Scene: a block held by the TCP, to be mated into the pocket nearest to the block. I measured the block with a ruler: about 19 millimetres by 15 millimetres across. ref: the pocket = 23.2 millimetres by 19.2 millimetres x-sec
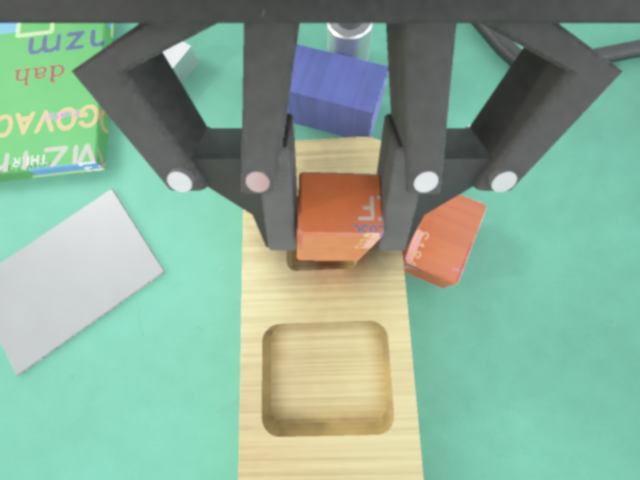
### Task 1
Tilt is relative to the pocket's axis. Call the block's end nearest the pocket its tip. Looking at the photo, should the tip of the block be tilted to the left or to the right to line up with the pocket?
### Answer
To the right.
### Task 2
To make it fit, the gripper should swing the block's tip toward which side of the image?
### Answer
Right
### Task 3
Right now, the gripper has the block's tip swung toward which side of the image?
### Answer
Left
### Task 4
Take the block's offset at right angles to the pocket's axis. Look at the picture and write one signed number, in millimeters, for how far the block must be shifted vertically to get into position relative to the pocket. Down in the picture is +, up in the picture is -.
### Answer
-1 mm
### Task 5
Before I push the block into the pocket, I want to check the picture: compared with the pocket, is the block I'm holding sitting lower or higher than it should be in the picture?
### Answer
lower
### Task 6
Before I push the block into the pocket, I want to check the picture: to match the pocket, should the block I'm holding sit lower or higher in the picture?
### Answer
higher
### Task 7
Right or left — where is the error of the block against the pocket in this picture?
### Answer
Right
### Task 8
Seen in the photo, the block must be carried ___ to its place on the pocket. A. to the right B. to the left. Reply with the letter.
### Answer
B
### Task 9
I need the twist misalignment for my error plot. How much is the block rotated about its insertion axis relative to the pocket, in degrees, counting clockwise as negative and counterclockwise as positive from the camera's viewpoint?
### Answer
-2°
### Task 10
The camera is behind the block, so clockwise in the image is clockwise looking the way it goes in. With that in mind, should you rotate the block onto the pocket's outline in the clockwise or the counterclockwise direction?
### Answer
Rotate it in the counterclockwise direction.
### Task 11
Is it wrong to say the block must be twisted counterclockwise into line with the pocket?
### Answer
No
